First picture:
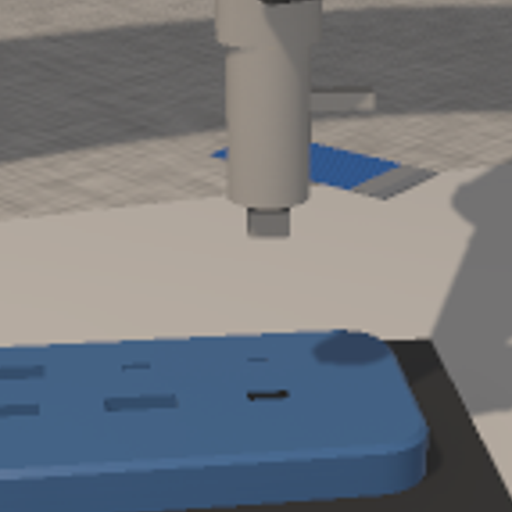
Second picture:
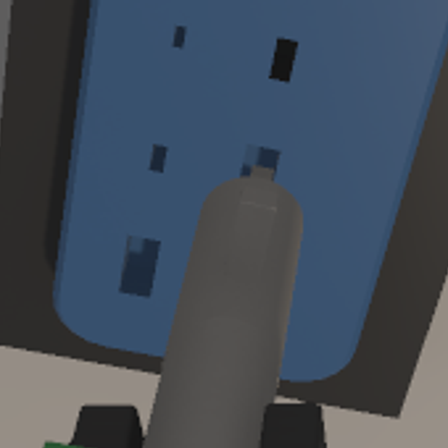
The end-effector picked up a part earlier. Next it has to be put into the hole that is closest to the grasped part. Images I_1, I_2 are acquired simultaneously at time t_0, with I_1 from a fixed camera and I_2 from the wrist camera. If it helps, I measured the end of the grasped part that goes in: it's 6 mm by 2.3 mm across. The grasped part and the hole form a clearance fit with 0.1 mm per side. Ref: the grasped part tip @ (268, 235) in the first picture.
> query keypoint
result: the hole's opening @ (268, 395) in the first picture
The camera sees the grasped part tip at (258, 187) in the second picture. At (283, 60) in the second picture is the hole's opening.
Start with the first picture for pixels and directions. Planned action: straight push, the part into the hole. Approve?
Yes. It's lined up and straight, so push it straight in.
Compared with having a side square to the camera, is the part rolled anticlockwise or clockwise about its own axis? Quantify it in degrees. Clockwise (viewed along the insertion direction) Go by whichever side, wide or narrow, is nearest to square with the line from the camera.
Hard to tell from this view: somewhere between 23 deg clockwise and 18 deg anticlockwise. A closer look or another angle would help.
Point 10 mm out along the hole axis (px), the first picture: (268, 336)
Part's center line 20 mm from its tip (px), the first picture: (268, 104)
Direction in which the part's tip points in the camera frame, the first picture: [-0.05, 0.92, 0.38]
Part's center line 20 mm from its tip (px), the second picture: (234, 307)
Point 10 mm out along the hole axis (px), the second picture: (274, 104)
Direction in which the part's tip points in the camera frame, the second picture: [0.00, -0.60, 0.80]
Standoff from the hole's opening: 26 mm
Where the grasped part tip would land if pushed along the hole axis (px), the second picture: (283, 60)
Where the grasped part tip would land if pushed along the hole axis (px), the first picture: (267, 395)
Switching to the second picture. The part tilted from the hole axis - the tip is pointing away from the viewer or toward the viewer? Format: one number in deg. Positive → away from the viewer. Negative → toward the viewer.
0
